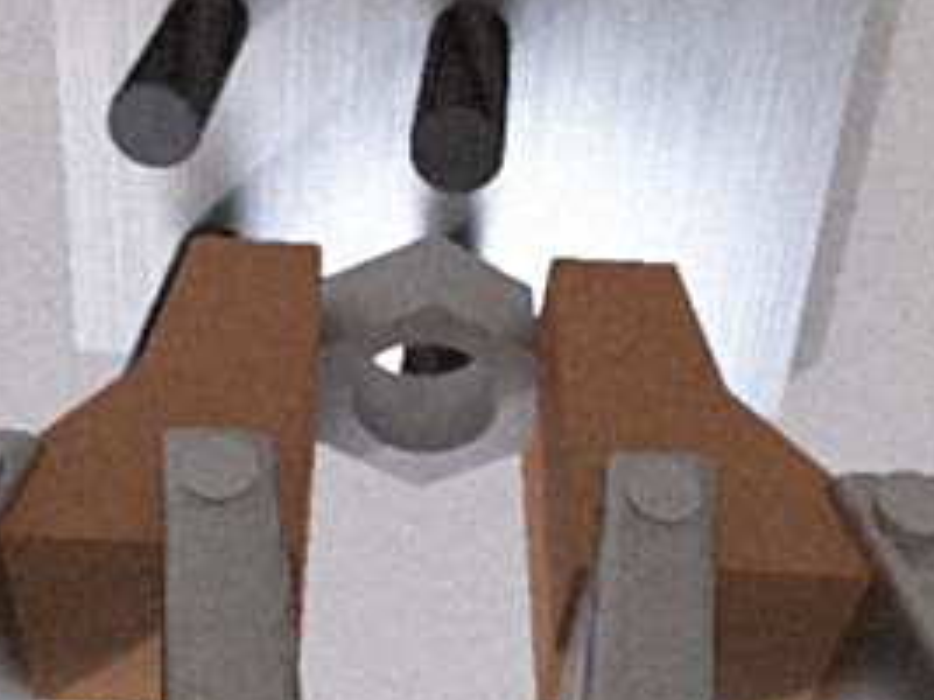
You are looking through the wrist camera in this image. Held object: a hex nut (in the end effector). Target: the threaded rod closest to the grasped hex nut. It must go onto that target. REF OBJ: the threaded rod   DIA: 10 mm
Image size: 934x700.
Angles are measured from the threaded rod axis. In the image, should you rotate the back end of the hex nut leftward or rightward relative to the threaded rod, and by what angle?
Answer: Leftward, 5°
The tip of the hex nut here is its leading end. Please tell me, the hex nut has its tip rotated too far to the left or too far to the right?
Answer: Too far to the left.
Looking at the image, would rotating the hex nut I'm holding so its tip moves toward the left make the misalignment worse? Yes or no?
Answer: Yes
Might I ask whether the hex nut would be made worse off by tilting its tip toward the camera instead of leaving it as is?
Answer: Yes
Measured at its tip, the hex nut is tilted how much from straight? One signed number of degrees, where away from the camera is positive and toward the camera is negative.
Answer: -6°
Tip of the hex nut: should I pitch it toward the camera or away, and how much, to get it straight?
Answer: Away, 6°
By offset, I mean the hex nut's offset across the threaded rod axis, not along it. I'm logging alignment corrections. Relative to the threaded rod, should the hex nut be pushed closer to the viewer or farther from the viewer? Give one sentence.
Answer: It should be pushed farther from the viewer.
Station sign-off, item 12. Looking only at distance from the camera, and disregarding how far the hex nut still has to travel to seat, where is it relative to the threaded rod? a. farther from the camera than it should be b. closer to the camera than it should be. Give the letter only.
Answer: b
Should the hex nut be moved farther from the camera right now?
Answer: Yes
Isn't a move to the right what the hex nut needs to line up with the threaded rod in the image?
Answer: Yes
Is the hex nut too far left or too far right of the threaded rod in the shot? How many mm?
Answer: Left, 1 mm
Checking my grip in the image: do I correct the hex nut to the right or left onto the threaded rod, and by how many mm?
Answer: Right, 1 mm
